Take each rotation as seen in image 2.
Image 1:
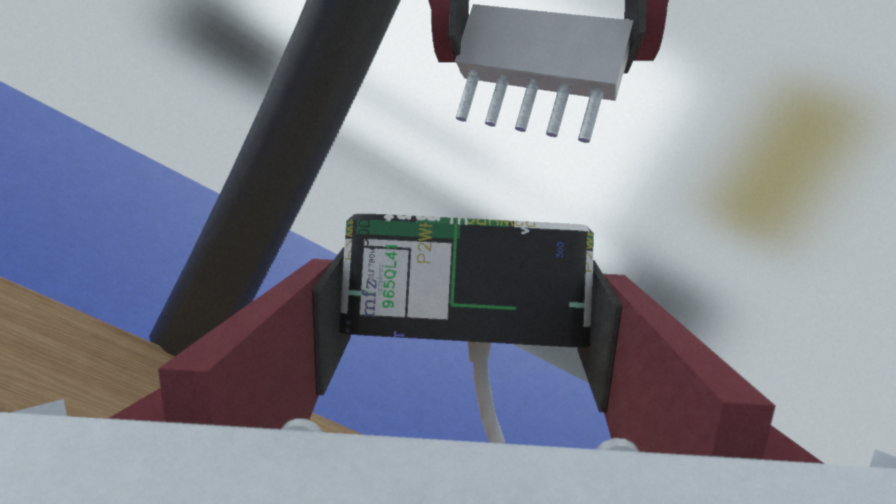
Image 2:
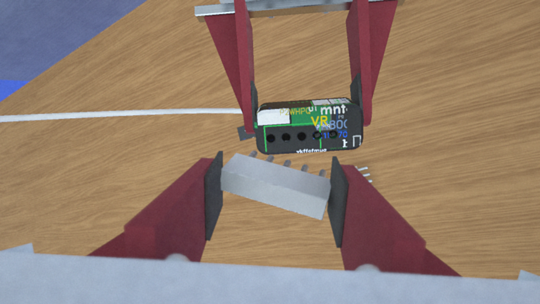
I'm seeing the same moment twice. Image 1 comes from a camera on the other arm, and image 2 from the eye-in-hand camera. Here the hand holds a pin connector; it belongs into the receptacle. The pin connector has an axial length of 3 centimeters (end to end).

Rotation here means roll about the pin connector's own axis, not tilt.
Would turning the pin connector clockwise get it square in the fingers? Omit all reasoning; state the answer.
No
